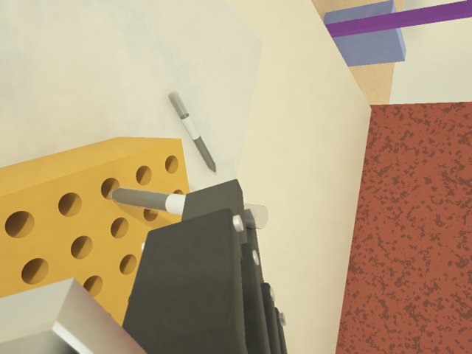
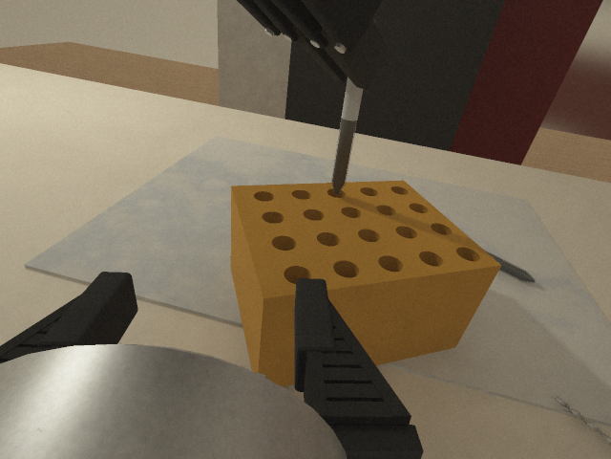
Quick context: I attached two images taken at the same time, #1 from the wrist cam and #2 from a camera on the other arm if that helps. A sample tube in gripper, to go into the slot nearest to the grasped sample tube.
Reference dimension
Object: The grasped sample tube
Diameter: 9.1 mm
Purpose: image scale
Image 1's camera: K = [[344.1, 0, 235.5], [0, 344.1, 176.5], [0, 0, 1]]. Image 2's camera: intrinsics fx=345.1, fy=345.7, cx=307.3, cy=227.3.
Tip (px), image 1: (110, 193)
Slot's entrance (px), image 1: (110, 188)
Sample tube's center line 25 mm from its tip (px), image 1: (140, 198)
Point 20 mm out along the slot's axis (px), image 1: (134, 192)
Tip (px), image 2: (336, 194)
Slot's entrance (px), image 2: (336, 193)
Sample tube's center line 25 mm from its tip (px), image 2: (342, 157)
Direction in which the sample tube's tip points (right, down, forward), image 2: [-0.11, 0.84, 0.53]
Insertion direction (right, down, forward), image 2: [-0.12, 0.83, 0.55]
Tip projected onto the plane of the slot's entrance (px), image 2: (336, 195)
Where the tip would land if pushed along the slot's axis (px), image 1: (109, 193)
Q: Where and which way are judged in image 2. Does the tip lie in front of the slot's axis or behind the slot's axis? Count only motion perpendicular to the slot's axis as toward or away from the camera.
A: In front
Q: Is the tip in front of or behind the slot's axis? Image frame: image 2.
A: In front
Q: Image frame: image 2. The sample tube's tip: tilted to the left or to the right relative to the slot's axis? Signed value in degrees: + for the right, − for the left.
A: 1.0
